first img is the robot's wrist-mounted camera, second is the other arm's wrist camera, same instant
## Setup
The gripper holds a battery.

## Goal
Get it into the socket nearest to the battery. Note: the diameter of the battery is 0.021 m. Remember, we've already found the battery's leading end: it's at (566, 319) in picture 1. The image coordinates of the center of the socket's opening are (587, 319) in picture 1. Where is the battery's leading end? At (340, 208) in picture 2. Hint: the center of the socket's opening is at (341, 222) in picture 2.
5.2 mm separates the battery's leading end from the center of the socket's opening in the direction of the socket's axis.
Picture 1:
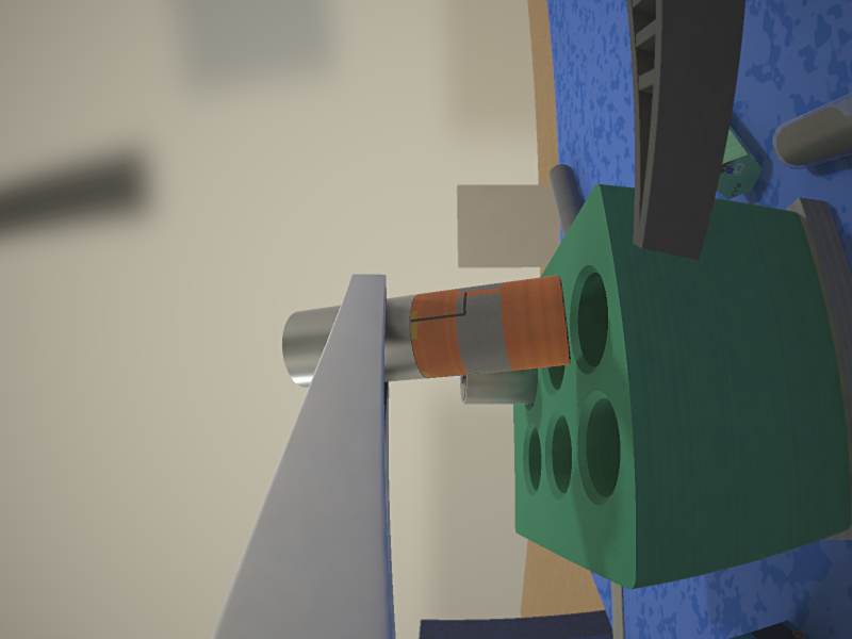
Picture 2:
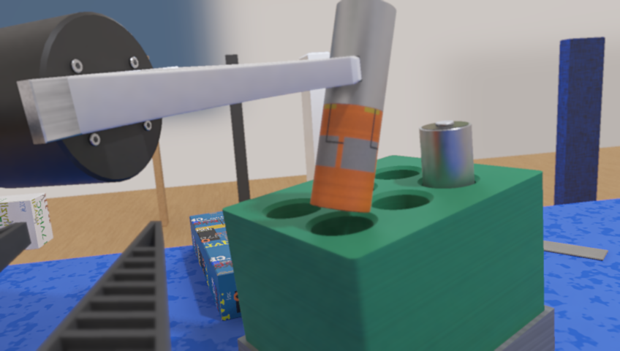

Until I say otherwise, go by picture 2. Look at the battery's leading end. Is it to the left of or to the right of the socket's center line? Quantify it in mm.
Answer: Right, 0.1 mm

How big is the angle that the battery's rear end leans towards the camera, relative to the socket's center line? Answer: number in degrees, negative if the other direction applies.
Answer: -14

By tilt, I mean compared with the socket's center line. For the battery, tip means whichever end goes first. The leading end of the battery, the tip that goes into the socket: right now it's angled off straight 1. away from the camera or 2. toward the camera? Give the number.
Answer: 2
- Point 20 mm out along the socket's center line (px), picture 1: (504, 318)
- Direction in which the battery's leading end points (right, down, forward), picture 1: [0.95, -0.12, -0.28]
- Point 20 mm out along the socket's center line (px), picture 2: (334, 167)
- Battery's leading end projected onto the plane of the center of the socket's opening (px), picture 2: (341, 222)
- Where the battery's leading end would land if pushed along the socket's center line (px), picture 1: (586, 319)
